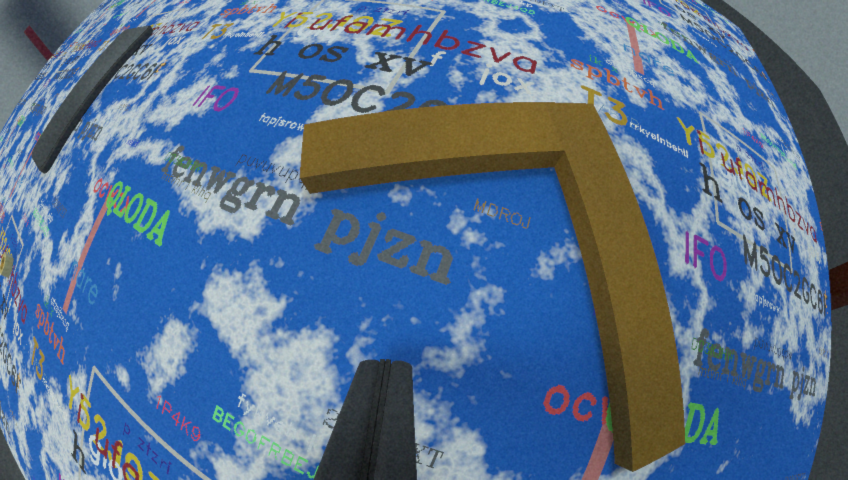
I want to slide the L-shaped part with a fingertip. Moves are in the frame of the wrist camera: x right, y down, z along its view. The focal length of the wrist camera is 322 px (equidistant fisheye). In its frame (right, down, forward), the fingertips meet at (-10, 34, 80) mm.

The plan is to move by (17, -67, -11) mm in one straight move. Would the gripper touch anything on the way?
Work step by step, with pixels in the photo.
Path of the gripper's tip: (386, 366) to (456, 95)
Height above the table: 5 mm to 39 mm
Nothing is in the way.
Answer: No.

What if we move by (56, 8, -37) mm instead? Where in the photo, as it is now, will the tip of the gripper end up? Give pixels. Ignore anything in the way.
(653, 448)
